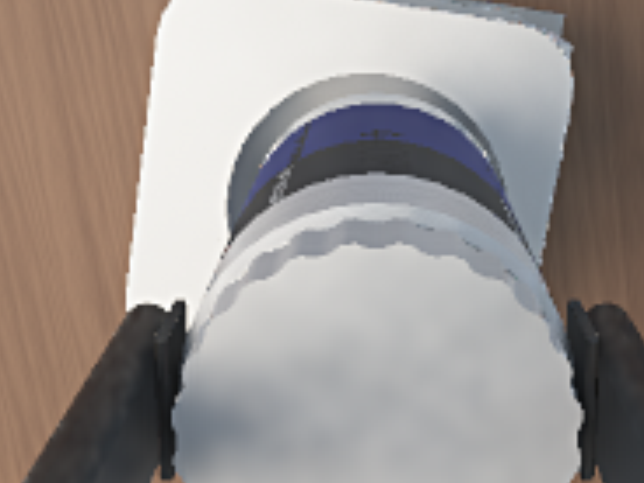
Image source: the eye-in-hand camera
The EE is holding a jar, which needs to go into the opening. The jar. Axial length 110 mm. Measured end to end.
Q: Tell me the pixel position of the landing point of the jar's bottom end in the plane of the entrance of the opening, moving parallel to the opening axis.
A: (377, 212)
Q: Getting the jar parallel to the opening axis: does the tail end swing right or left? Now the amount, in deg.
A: 0°
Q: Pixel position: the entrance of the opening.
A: (366, 211)
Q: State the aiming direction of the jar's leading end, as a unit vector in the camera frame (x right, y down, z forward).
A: [0.00, -0.19, 0.98]
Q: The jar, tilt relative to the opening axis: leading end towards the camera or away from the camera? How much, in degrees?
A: 0°
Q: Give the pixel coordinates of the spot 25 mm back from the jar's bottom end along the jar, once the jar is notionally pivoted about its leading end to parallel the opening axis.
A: (376, 246)
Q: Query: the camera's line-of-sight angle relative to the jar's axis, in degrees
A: 17
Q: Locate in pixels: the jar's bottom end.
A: (377, 214)
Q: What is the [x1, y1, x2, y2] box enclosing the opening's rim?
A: [226, 73, 506, 343]
